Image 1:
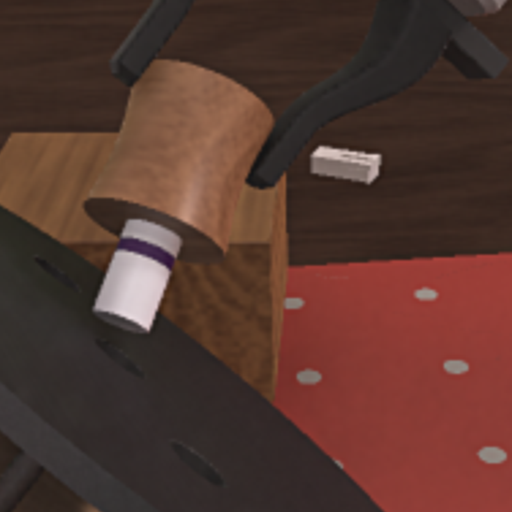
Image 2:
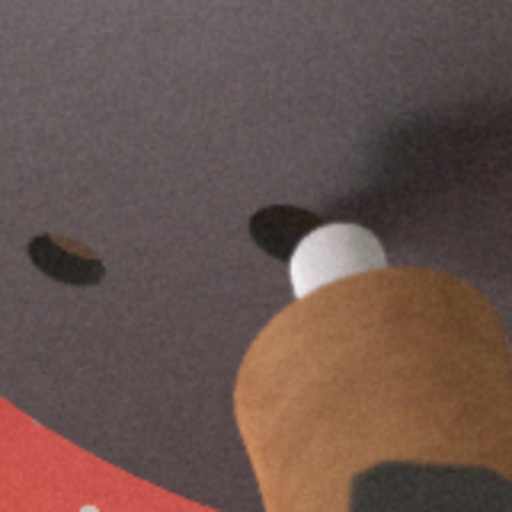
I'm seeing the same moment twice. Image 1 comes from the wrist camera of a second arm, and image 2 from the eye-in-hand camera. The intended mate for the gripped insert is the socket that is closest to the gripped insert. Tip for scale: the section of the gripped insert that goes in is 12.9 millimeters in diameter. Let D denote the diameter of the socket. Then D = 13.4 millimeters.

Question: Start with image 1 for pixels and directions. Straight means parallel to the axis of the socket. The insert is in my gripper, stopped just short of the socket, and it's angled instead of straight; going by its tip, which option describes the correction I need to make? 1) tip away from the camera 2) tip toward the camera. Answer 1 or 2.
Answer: 1
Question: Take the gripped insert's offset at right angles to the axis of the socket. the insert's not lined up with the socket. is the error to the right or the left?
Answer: to the left
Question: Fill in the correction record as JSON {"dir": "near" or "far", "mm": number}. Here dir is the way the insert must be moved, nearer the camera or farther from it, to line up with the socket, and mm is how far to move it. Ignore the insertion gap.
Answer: {"dir": "near", "mm": 7}
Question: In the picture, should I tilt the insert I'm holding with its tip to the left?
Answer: Yes
